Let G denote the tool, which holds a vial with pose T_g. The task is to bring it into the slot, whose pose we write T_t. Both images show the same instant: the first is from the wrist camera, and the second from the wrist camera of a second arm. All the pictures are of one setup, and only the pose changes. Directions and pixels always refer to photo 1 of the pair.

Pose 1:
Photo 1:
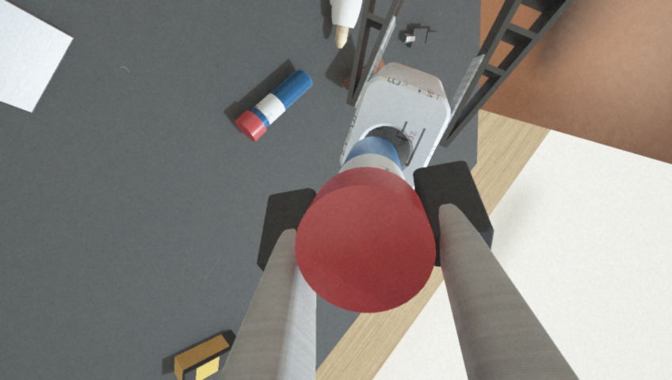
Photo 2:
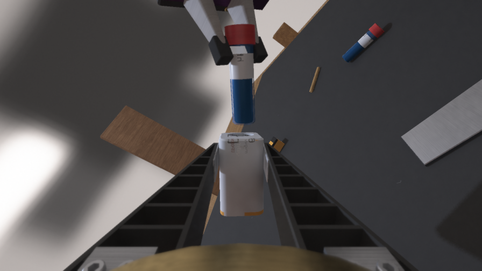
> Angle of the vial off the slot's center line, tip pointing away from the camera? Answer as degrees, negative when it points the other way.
11
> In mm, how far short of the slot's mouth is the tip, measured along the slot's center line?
9 mm

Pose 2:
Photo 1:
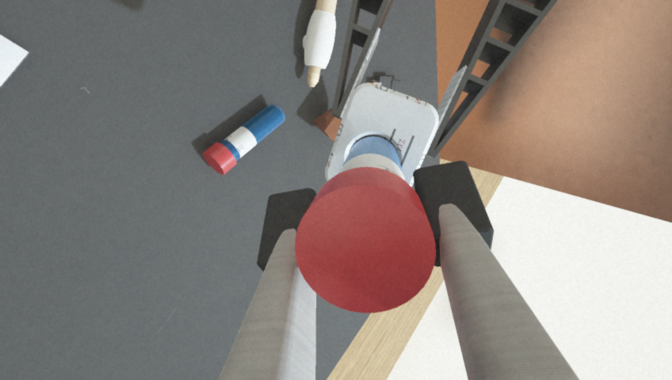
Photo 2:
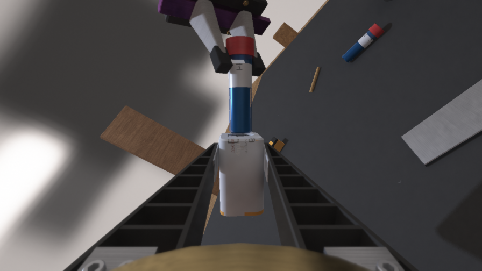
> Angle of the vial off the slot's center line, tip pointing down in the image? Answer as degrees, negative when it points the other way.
0
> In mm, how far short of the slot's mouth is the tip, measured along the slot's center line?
2 mm
